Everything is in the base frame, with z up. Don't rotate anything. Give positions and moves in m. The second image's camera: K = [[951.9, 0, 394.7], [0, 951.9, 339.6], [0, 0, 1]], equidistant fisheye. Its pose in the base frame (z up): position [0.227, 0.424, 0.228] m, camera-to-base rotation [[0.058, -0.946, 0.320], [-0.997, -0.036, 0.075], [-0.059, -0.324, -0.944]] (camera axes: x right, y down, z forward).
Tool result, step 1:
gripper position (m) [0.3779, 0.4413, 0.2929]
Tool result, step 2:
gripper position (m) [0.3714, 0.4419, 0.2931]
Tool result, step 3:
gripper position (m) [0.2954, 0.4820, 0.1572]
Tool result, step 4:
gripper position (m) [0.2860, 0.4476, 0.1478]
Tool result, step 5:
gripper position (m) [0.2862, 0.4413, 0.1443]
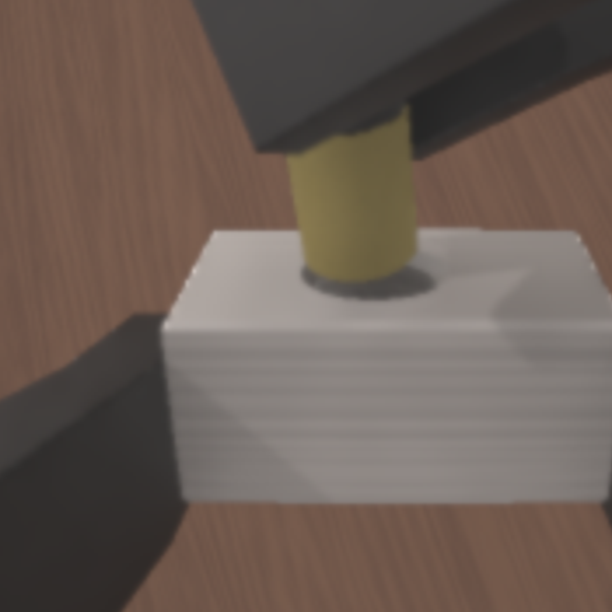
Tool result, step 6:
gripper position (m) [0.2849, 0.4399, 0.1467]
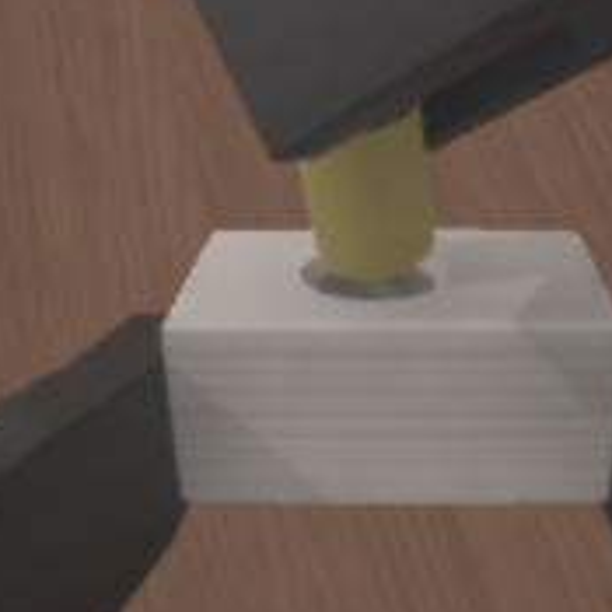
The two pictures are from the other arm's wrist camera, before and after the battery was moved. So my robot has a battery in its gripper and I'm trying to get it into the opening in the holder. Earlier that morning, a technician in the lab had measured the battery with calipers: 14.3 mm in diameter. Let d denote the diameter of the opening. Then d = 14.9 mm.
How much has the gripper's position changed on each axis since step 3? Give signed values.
[-0.0105, -0.0421, -0.0105]

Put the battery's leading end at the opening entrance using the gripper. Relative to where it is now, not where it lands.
[-0.0024, 0.0002, -0.0024]
